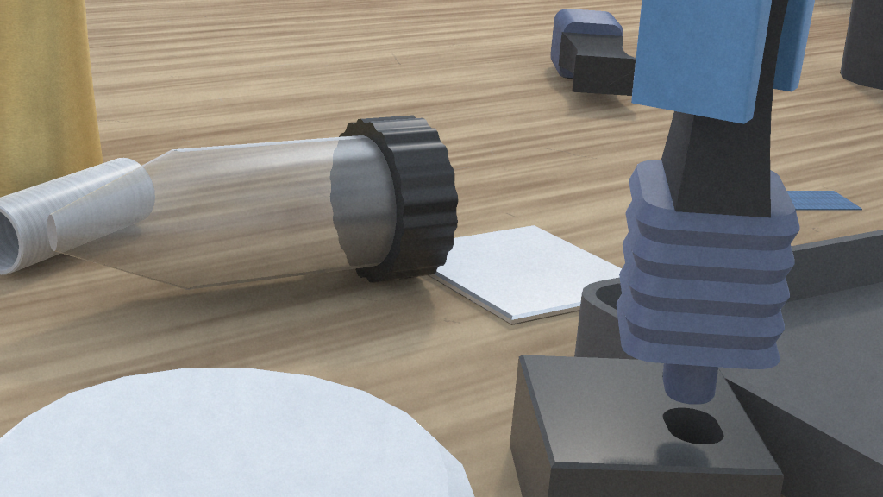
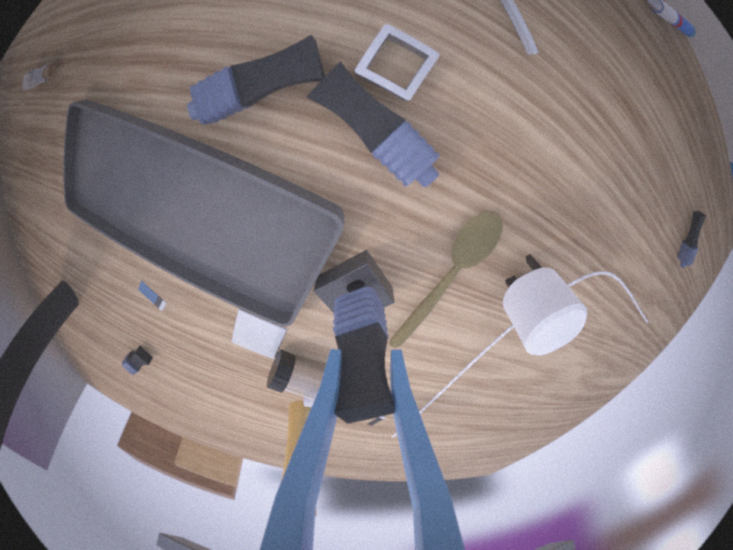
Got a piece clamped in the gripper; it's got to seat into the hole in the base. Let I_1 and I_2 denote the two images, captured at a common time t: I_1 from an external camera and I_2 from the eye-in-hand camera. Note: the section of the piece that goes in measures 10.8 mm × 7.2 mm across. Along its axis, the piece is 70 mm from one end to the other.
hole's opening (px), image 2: (355, 286)

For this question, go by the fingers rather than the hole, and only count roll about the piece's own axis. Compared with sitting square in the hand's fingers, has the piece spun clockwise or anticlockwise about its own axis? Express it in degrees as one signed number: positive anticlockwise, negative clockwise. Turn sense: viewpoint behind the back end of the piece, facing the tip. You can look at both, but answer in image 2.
+23
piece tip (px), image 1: (688, 387)
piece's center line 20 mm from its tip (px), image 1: (704, 259)
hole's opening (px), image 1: (693, 425)
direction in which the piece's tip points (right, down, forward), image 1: [-0.05, 0.93, 0.37]
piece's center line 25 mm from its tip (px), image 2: (361, 328)

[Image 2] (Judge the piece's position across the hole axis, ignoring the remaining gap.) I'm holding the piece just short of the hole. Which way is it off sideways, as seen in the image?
Right.

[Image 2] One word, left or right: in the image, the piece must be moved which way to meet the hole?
left
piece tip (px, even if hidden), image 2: (359, 295)
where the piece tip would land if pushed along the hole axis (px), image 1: (681, 428)

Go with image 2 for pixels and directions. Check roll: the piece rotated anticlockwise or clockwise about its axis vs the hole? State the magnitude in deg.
clockwise, 8°

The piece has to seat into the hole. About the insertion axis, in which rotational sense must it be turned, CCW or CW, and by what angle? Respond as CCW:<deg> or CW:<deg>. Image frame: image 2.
CCW:8

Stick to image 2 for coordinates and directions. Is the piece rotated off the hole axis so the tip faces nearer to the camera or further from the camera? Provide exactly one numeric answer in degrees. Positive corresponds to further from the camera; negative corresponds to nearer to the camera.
0
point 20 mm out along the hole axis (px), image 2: (354, 310)

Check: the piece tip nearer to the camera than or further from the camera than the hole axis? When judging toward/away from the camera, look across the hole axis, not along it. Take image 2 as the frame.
further

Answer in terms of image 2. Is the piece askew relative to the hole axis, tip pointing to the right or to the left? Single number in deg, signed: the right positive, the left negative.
-3
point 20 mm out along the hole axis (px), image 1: (712, 299)
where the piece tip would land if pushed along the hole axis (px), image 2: (359, 288)

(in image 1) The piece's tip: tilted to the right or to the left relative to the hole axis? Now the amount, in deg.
right, 1°

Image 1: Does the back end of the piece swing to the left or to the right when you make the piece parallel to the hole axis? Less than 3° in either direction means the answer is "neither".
neither
